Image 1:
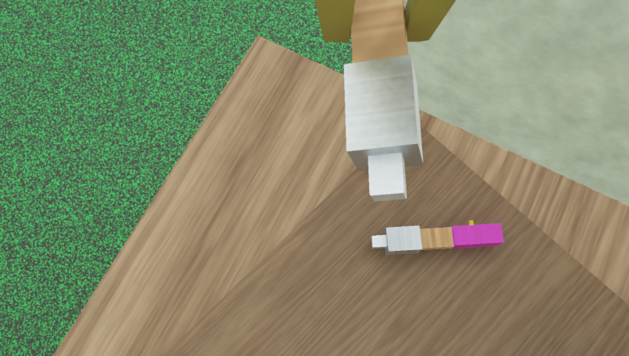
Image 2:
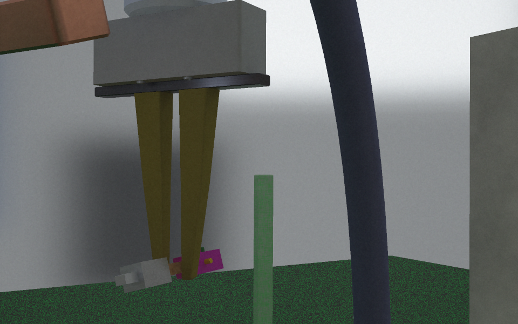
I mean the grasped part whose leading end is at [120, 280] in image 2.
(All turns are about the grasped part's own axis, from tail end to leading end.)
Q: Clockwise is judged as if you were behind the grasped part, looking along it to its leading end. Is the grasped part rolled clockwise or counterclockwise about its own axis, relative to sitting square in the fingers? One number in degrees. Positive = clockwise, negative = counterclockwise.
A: 16
